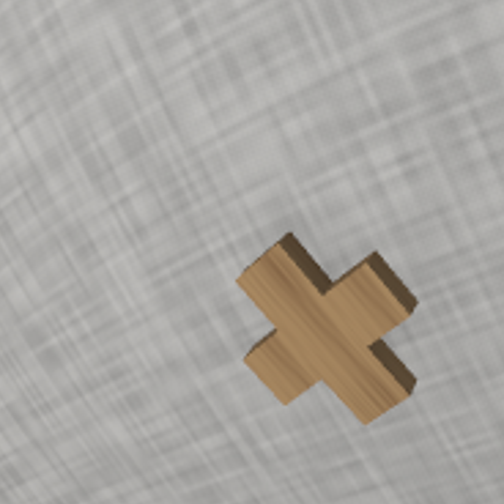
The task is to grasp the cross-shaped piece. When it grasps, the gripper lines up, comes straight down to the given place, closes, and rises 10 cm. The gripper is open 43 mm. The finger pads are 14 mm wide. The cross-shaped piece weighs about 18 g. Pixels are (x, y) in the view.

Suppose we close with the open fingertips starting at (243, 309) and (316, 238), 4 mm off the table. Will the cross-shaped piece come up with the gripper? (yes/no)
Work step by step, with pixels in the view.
Way in: clear.
The fingers overlap it by 7 mm from their tips.
Width at the pads: 24 mm
Once gripped, the pads press on it head-on.
Weight: about 18 g
Center of mass: (327, 331), 27 mm horizontally from the middle of where it's gripped
The pads can hold that.
Answer: yes
